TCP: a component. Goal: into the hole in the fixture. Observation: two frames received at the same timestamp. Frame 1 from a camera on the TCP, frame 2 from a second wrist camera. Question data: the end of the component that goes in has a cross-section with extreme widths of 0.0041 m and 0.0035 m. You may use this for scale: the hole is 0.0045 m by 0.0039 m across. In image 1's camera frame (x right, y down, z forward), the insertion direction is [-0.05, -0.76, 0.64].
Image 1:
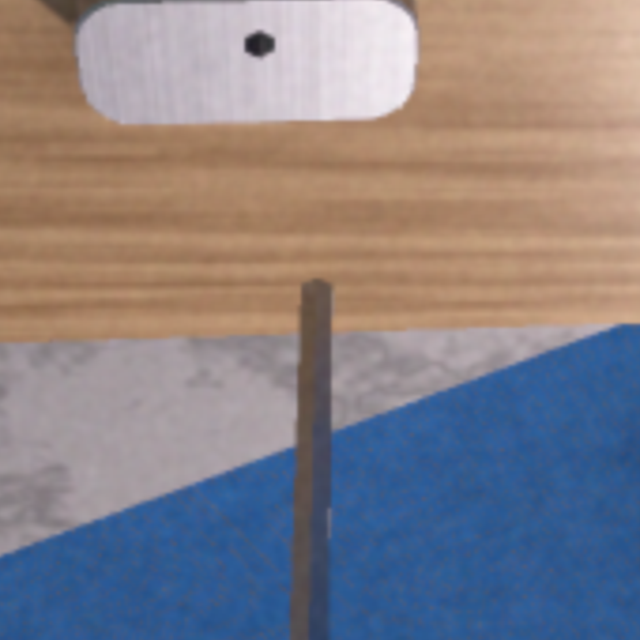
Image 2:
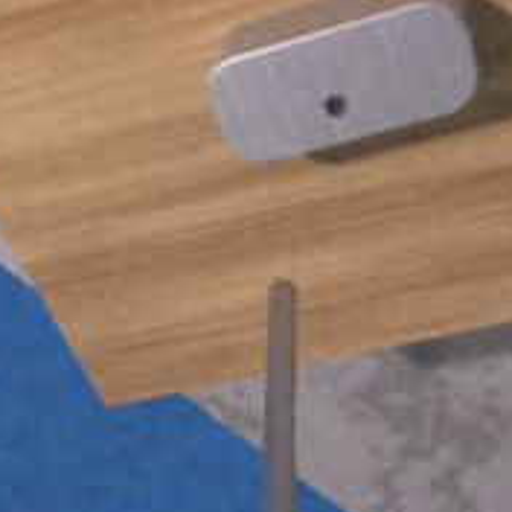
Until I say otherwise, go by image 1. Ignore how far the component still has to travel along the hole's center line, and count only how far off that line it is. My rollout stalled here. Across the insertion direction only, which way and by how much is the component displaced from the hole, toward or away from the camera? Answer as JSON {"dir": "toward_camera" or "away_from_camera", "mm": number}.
{"dir": "toward_camera", "mm": 1.7}
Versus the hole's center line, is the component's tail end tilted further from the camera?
no
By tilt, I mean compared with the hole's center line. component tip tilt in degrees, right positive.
3.0
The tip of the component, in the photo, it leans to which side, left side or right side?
right
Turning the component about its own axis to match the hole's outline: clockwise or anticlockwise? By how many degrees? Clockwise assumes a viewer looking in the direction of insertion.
Hard to tell from this view: somewhere between 18.0 degrees clockwise and 14.0 degrees anticlockwise. A closer look or another angle would help.
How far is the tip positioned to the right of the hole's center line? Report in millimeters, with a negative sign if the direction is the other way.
+5.7
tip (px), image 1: (316, 290)
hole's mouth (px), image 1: (259, 44)
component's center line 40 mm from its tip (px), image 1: (311, 566)
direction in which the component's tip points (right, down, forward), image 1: [0.00, -0.71, 0.70]
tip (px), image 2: (283, 287)
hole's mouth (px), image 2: (336, 106)
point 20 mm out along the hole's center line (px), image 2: (329, 163)
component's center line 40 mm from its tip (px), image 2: (278, 500)
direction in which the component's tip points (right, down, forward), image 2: [0.00, -0.71, 0.70]
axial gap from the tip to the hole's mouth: 49.5 mm
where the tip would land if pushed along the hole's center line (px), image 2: (308, 123)
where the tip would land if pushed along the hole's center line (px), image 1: (301, 32)
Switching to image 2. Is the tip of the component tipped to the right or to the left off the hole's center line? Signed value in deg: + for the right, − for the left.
-4.8
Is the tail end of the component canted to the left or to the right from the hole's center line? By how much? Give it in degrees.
right, 4.8 degrees
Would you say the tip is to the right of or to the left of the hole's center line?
left
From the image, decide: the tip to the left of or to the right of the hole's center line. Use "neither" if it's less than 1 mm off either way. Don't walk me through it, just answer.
left
